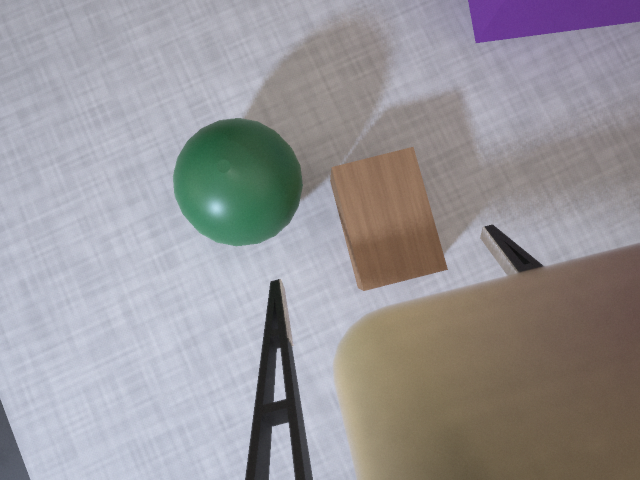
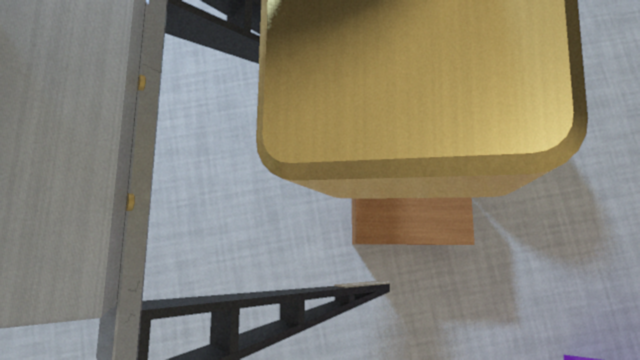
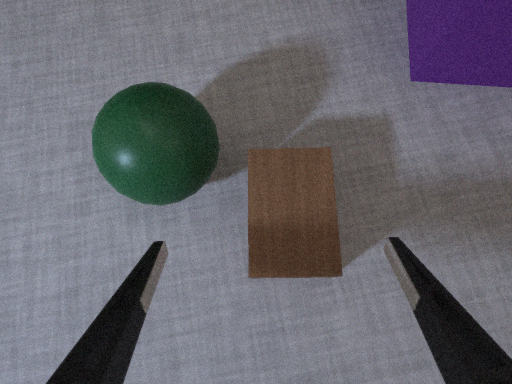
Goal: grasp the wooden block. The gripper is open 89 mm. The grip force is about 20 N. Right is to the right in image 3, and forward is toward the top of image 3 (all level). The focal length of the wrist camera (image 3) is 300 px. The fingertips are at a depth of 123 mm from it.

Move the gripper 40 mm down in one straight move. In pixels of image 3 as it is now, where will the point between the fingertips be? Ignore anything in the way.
(272, 254)

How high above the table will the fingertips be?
-10 mm

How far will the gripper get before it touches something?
About 28 mm

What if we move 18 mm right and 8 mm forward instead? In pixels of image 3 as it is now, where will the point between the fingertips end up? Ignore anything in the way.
(317, 226)

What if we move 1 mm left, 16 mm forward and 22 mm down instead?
(270, 218)

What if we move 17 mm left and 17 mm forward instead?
(233, 206)

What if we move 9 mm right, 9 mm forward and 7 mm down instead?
(295, 227)

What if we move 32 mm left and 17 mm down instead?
(204, 250)
